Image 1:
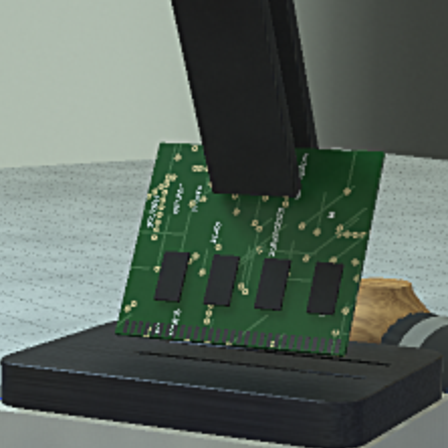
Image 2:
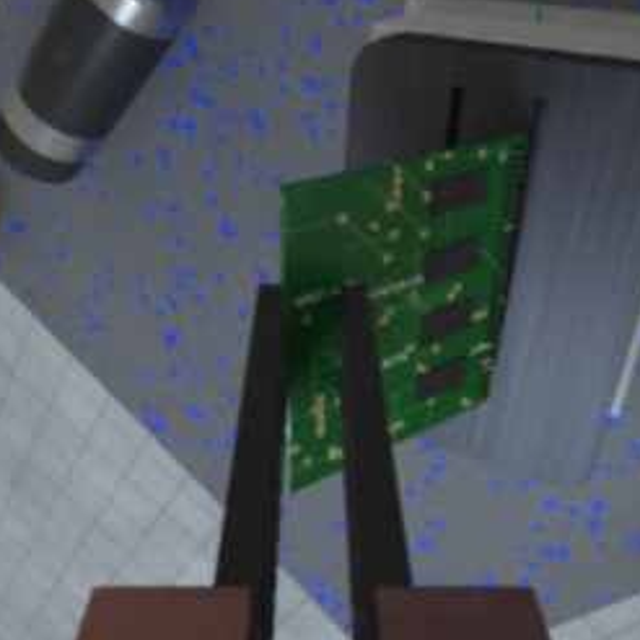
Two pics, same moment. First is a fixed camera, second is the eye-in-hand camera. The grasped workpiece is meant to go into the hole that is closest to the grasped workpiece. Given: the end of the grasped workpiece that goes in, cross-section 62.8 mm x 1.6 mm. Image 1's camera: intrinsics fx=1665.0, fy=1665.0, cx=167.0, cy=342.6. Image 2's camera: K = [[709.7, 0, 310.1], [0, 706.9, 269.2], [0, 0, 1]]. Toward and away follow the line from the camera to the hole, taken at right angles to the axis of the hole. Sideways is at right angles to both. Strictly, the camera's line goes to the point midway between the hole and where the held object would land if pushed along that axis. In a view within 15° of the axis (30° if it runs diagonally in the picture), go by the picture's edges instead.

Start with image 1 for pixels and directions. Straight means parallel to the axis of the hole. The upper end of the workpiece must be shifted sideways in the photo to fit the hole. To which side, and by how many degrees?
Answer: Left, 11°
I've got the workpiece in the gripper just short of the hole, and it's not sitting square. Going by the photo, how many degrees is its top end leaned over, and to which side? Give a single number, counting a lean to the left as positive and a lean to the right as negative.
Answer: -11°
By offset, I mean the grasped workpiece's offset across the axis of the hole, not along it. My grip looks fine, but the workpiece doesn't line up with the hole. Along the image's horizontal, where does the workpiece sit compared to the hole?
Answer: To the left of it.
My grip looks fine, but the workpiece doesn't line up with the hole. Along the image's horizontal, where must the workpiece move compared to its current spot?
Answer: To the right of it.
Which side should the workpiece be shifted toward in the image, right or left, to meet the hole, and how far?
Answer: Right, 5.1 mm
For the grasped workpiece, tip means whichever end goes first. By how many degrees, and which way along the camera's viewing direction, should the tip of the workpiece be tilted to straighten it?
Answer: 27° away from the camera
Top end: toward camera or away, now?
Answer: away
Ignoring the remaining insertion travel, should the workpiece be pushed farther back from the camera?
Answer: No.
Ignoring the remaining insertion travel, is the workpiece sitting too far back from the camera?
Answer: Yes.
